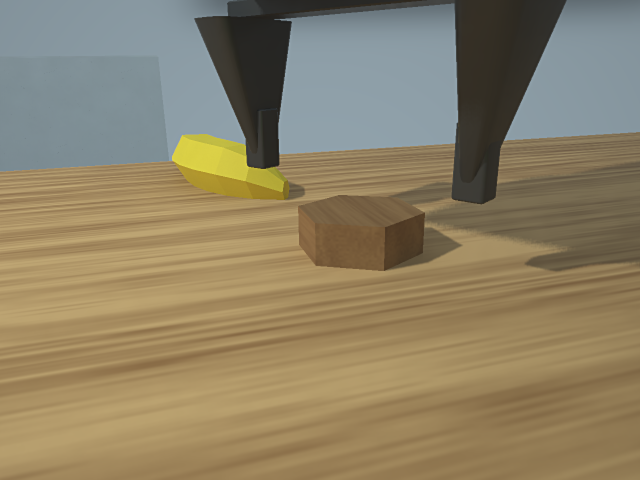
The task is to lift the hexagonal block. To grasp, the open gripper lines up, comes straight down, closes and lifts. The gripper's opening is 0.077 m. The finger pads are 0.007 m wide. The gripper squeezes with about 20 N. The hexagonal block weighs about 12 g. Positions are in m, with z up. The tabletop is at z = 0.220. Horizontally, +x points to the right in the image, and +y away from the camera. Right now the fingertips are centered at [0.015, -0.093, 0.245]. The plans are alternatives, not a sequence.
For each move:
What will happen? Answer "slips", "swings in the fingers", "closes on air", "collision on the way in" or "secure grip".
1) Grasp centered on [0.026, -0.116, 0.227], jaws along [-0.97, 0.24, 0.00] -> slips
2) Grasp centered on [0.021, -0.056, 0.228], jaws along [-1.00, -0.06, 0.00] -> closes on air
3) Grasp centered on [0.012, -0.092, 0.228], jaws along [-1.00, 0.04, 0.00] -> secure grip
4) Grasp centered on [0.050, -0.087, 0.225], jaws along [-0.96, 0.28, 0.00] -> collision on the way in
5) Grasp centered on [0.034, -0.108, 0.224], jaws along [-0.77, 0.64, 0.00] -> collision on the way in
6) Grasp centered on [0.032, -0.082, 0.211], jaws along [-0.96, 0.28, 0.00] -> collision on the way in
